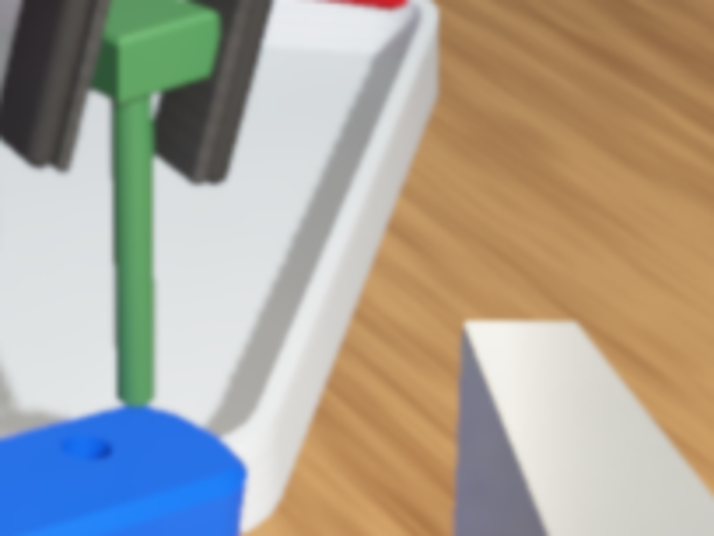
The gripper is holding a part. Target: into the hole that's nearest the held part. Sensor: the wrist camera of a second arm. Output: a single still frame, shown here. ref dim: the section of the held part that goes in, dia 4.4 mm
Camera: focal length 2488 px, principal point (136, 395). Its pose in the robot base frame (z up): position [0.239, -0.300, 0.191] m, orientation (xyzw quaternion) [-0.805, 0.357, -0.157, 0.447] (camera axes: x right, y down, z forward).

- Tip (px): (136, 401)
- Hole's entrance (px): (86, 447)
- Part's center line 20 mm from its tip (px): (133, 234)
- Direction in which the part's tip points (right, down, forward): [0.01, 0.87, 0.49]
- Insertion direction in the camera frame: [-0.10, 0.90, 0.43]
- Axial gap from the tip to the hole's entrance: 6 mm
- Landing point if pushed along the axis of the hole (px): (130, 452)
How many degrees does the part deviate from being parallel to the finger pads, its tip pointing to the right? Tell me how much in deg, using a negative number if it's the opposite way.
17
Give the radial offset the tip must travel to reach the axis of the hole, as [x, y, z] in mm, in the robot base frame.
[-3.0, 3.7, 0.7]
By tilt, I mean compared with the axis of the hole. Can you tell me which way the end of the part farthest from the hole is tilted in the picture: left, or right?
Left
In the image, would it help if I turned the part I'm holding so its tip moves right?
No
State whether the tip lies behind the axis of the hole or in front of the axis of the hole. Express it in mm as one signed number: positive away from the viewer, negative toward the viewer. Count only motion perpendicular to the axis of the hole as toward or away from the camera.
0
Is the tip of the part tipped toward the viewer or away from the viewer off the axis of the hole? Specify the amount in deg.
Away, 4°
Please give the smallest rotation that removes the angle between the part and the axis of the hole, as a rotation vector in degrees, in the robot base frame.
[2, 7, 0]
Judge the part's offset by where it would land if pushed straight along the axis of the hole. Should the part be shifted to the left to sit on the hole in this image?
Yes
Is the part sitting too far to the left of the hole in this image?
No
